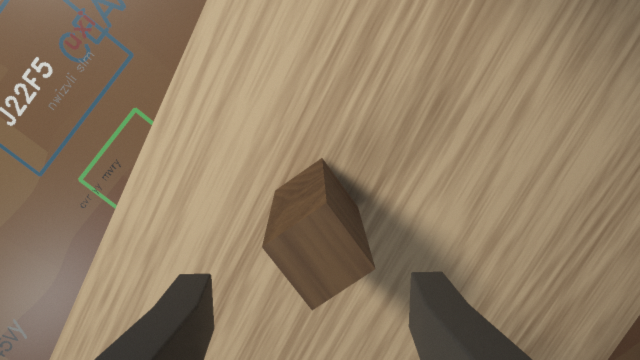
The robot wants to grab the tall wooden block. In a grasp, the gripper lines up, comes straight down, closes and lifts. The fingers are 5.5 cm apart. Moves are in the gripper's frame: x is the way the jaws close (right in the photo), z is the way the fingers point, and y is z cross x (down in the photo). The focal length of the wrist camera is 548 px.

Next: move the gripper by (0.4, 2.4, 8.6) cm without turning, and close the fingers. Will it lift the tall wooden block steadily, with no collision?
Yes

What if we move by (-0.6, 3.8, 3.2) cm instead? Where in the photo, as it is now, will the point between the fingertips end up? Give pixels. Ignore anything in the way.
(293, 357)

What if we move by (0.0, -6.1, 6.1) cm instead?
(310, 69)

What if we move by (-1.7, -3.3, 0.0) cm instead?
(246, 189)
